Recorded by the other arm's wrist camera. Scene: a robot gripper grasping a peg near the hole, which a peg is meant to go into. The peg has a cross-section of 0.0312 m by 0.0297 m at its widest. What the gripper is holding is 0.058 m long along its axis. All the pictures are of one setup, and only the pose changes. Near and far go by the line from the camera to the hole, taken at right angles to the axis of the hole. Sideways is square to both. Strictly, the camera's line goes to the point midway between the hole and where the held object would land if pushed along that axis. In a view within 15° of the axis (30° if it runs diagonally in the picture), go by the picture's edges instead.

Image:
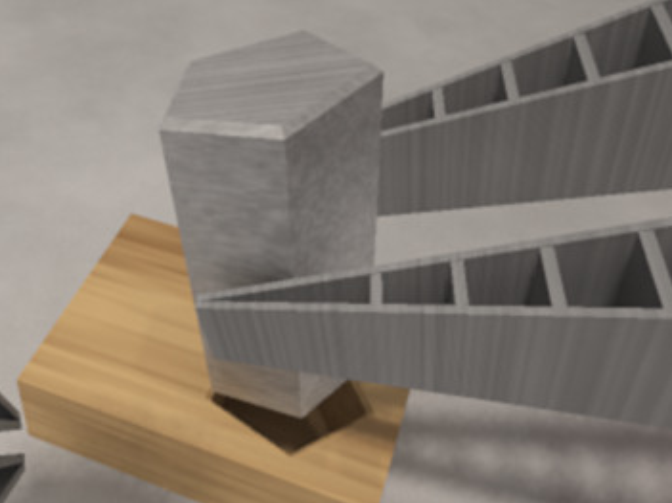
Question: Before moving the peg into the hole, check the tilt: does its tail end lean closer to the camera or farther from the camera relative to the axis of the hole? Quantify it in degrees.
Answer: 1.1° farther

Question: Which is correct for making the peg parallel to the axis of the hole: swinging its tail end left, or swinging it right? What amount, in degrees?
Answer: 14.8° right

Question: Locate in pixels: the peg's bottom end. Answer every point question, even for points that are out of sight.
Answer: (284, 362)

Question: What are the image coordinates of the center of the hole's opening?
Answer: (288, 384)

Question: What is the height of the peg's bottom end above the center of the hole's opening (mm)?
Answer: 7.2

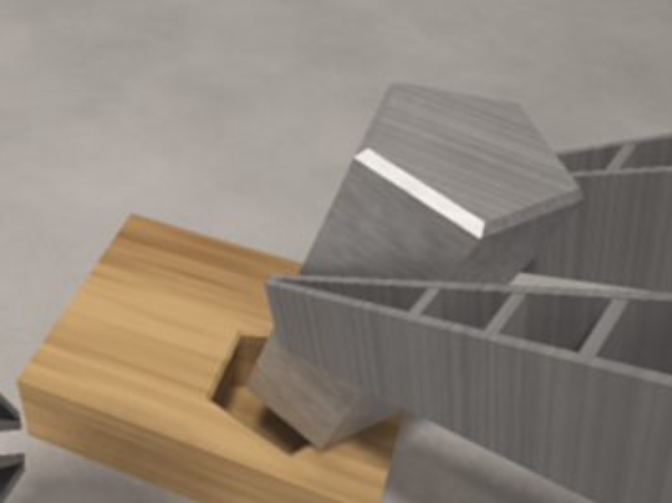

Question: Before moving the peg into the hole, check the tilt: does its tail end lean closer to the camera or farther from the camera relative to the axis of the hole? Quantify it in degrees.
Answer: 1.1° closer

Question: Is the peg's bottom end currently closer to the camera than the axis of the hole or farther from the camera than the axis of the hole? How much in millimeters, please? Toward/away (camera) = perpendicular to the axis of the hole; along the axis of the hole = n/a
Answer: 0.1 mm closer

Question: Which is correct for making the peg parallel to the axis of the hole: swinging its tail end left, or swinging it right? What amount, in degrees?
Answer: 7.2° left

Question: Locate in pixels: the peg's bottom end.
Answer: (317, 384)

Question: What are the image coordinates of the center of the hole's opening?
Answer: (288, 384)

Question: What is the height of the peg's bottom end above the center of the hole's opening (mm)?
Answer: 3.1

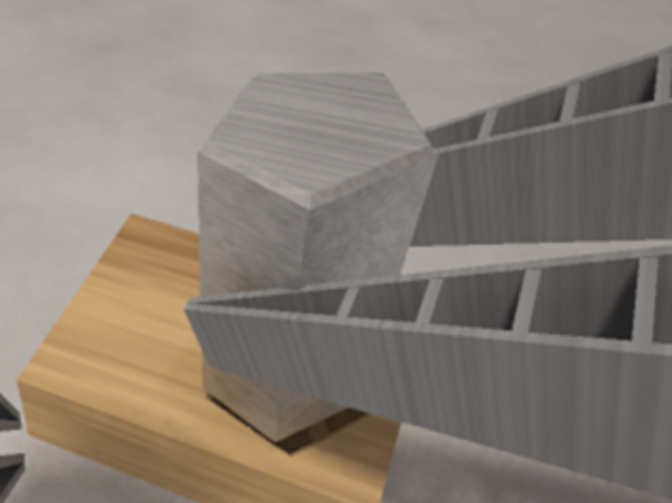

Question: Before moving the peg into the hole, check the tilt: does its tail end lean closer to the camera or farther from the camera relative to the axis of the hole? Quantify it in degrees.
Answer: 3.2° closer

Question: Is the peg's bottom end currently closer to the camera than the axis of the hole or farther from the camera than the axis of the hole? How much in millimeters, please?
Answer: 2.7 mm closer

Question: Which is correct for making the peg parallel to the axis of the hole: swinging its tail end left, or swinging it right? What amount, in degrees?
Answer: 5.4° right

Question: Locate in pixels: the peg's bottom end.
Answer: (280, 378)

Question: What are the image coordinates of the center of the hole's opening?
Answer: (288, 384)

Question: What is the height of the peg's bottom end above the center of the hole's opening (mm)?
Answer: 4.4

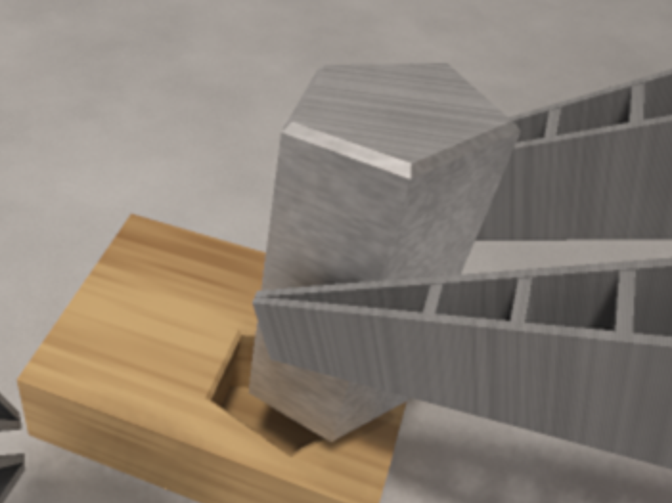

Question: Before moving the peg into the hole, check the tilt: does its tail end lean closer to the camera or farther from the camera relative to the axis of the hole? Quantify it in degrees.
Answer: 2.0° farther

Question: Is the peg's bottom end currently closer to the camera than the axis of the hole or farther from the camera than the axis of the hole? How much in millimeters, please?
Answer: 0.1 mm closer

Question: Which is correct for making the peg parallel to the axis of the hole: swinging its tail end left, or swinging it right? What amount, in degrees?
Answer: 4.7° right

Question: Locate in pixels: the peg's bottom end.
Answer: (324, 381)

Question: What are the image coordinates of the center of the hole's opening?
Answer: (288, 384)

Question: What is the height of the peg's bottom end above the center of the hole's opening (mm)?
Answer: 4.6

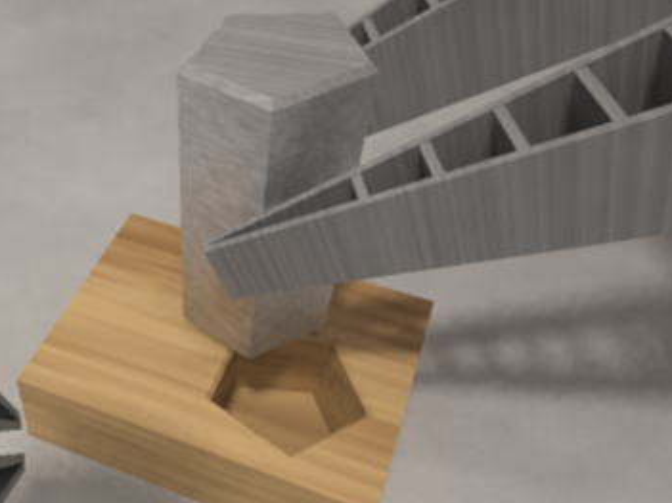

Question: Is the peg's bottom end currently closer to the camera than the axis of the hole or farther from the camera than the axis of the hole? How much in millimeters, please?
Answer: 17.8 mm farther

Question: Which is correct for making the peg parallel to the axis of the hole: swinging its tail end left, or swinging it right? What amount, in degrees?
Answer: 5.2° right

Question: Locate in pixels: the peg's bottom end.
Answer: (253, 309)

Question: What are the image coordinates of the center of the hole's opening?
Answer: (288, 384)

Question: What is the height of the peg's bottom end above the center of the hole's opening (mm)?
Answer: 1.7

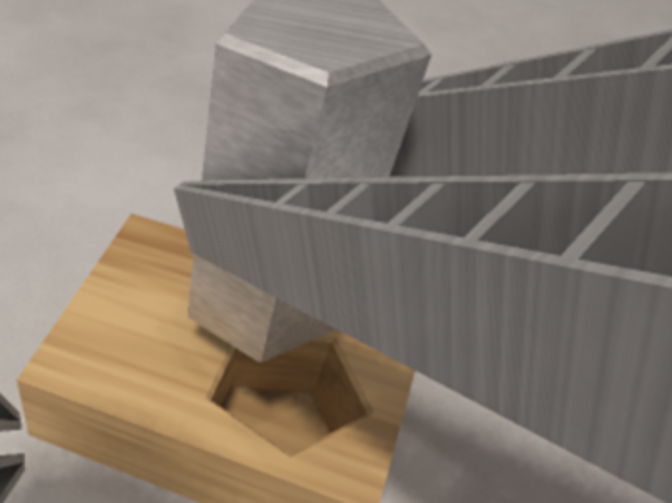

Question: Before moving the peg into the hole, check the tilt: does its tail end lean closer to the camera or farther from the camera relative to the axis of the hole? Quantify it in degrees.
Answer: 2.8° farther

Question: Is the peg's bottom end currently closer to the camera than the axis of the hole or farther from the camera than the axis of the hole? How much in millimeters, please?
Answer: 12.0 mm farther

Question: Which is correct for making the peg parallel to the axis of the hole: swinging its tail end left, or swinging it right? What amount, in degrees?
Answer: 0.8° right

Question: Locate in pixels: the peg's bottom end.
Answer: (259, 311)

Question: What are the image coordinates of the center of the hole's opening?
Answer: (288, 384)

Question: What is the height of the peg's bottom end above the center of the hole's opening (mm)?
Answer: 7.2

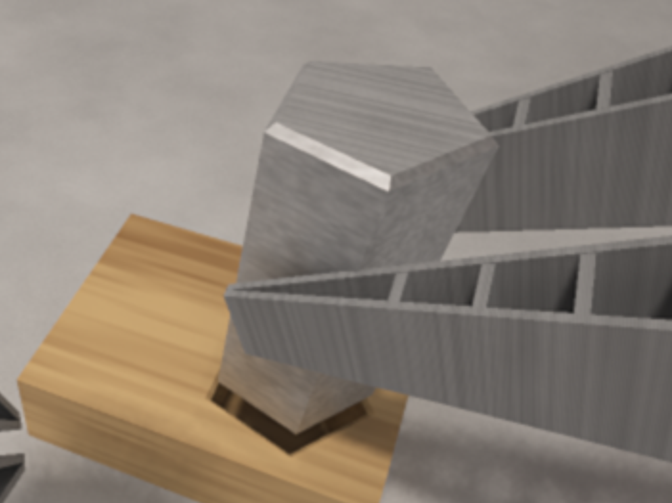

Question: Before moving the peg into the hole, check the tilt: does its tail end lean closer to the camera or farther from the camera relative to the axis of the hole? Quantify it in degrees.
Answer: 0.0°

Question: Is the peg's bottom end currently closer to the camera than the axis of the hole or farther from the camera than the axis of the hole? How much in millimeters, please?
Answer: 0.0 mm

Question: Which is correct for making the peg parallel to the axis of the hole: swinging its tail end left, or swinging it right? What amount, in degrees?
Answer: 0.0°

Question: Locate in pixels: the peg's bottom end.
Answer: (292, 372)

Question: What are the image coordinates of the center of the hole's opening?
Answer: (288, 384)

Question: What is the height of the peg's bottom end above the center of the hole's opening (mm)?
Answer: 4.2
